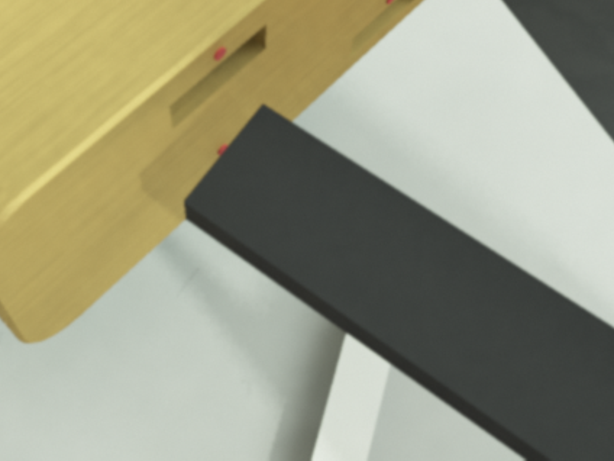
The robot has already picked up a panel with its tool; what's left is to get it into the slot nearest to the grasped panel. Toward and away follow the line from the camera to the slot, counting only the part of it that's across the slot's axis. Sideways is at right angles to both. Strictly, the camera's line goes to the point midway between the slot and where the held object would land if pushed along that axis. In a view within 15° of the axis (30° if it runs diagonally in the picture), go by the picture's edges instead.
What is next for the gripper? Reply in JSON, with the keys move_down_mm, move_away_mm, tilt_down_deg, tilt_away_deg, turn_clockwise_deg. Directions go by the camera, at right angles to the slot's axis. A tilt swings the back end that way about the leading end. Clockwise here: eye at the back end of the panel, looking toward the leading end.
{"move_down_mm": -7.9, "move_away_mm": 2.2, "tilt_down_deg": 8, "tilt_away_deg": -3, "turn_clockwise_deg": 0}
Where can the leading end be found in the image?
(223, 160)
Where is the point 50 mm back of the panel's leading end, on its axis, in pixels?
(581, 400)
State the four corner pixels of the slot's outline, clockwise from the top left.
(169, 106), (266, 23), (265, 48), (172, 129)
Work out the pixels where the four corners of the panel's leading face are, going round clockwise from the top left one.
(262, 102), (261, 122), (184, 218), (182, 201)
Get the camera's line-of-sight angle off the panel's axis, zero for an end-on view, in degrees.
75°
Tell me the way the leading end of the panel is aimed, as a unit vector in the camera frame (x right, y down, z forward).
[-0.80, -0.49, 0.34]
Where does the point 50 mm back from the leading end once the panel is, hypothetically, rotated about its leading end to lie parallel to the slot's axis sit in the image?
(545, 457)
